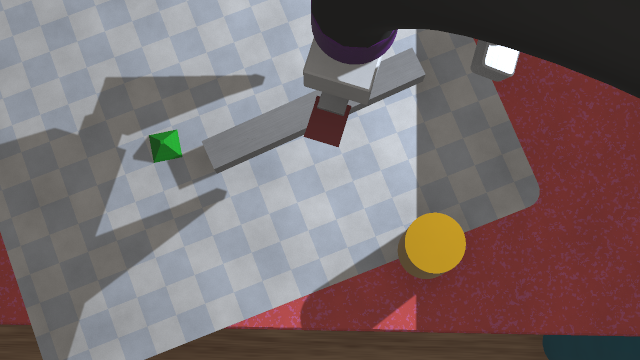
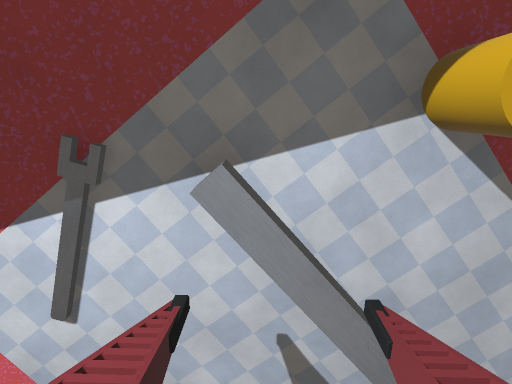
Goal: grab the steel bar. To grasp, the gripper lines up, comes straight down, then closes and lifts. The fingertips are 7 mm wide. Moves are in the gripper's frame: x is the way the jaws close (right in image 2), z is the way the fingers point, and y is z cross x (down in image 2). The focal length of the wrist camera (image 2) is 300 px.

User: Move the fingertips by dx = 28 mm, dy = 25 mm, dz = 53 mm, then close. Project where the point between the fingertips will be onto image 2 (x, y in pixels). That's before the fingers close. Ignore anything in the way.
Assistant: (309, 290)

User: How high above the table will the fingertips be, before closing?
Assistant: 23 mm

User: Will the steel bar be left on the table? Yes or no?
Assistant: Yes

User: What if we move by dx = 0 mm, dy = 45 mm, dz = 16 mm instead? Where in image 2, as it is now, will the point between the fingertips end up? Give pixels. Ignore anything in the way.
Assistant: (273, 349)

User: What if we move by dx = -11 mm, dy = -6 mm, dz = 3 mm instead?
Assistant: (256, 291)

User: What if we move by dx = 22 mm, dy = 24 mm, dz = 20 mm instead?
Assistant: (308, 317)

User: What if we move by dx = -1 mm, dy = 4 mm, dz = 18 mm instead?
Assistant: (273, 291)
